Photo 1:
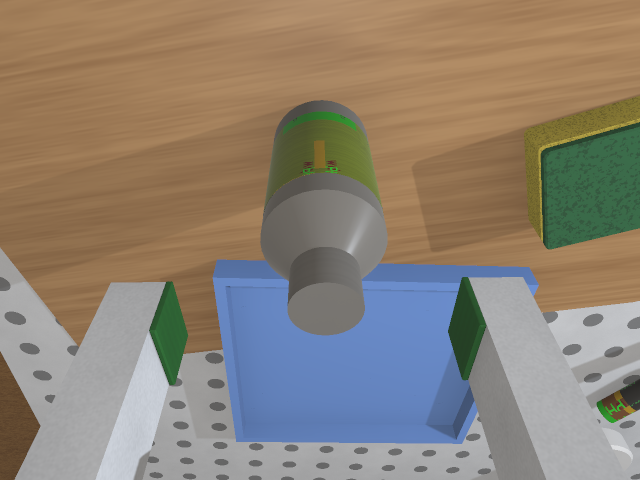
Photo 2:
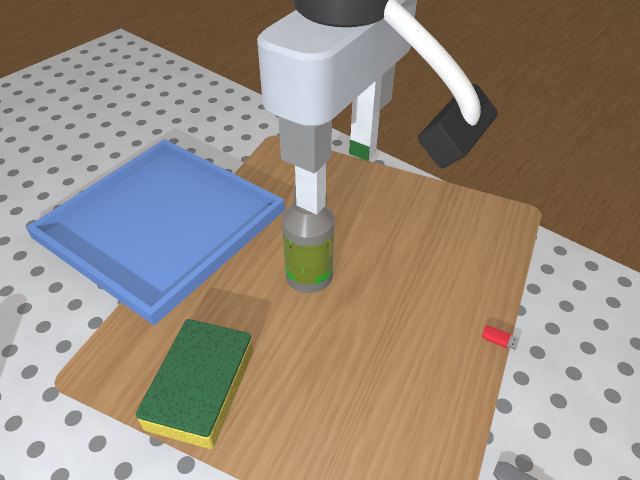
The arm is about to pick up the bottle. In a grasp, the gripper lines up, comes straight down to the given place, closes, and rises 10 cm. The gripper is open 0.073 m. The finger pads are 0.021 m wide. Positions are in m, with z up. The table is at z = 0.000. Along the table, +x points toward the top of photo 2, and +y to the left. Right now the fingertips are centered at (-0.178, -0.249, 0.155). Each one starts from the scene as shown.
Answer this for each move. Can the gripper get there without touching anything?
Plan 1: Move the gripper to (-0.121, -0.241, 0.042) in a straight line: No.
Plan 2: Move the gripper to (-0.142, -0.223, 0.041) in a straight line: No.
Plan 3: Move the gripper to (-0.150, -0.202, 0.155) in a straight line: Yes.
